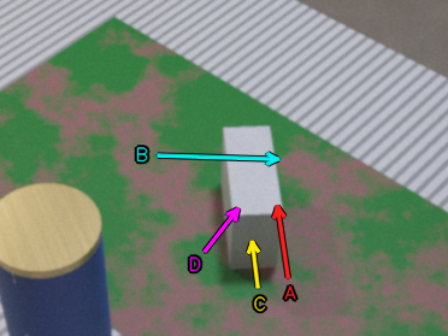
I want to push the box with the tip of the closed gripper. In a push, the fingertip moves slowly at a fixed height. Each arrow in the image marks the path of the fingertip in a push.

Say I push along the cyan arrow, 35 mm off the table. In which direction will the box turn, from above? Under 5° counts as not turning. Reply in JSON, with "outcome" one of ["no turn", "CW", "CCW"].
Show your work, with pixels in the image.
The push goes from [158, 155] to [277, 159].
In the image, it goes mostly right.
The center of mass is at [249, 197]. Projected to the push's height, it's at [250, 186].
The push's line passes above the center of mass.
Pushing right, above the center of mass, turns it clockwise.
Answer: {"outcome": "CW"}
